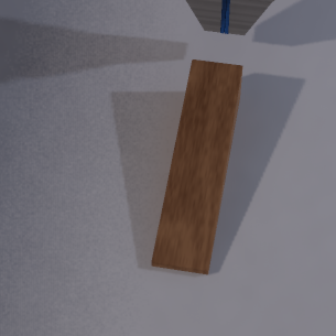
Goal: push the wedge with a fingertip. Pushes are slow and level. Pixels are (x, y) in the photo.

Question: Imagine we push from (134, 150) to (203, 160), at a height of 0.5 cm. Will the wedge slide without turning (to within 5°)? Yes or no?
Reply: No
